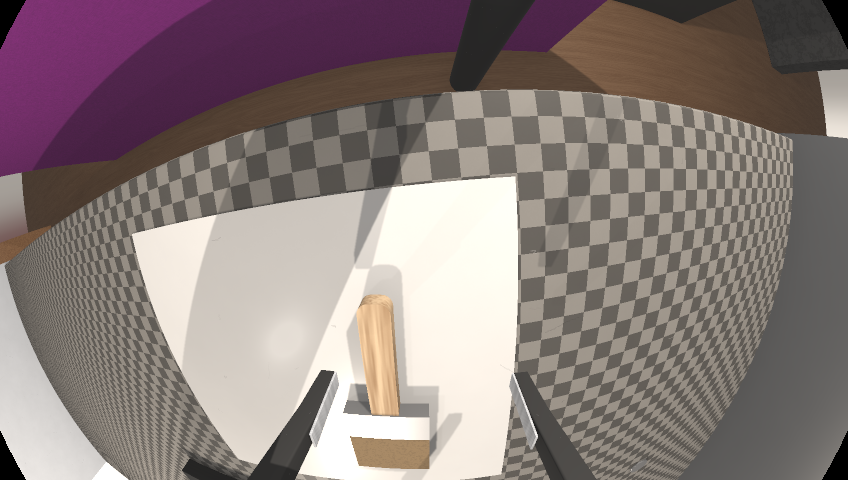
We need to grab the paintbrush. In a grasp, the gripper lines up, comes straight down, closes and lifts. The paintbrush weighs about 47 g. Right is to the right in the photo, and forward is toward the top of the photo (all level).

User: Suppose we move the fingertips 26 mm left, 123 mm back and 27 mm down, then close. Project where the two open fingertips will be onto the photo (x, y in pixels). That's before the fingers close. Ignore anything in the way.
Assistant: (341, 458) and (445, 464)

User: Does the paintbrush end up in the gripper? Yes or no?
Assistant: Yes

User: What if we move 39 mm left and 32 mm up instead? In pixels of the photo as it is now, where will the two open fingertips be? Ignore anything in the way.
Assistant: (242, 408) and (432, 434)

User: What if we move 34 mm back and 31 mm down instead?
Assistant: (358, 386) and (490, 387)

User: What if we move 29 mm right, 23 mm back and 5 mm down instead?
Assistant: (399, 406) and (549, 398)
